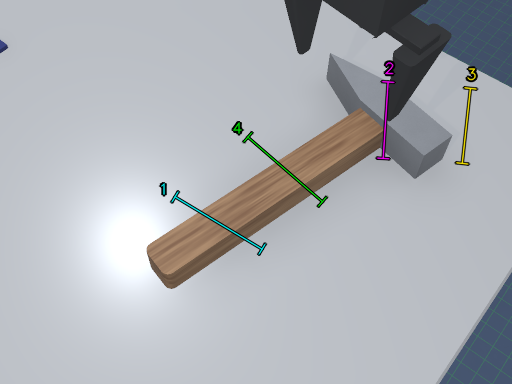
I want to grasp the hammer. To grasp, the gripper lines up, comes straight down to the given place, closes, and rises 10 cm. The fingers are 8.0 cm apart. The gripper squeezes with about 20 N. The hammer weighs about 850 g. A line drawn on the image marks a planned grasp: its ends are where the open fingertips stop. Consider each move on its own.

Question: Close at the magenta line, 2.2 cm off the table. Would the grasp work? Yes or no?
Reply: No

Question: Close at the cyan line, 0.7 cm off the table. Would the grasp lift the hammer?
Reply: No.

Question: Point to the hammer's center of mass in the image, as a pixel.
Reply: (377, 125)
